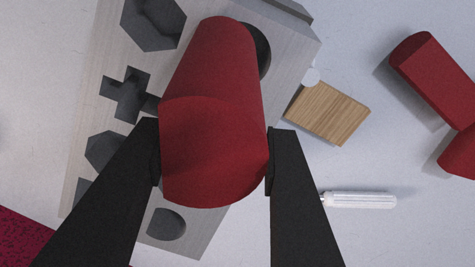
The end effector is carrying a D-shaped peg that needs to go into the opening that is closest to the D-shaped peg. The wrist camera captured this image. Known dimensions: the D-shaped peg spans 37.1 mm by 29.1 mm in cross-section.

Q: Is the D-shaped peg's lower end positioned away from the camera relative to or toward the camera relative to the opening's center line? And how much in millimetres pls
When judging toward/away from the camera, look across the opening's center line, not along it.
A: Toward, 1 mm
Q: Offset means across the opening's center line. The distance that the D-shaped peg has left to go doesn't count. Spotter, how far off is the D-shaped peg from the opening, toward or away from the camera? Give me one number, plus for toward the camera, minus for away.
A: +1 mm
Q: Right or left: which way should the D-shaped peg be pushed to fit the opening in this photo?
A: It should be pushed to the right.
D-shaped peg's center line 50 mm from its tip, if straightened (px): x=208, y=90
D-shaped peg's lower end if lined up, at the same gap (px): x=236, y=59
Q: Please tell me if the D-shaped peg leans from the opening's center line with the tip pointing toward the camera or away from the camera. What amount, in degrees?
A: Toward, 1°
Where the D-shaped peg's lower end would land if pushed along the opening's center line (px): x=220, y=50
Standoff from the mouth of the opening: 4 mm
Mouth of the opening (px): x=236, y=57
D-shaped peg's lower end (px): x=220, y=52
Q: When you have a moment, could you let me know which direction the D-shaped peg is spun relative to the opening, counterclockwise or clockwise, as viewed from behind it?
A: Counterclockwise
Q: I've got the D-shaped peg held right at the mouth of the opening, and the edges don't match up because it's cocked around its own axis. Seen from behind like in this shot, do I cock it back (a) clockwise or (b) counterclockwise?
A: a
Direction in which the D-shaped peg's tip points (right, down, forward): [0.00, -0.52, 0.85]
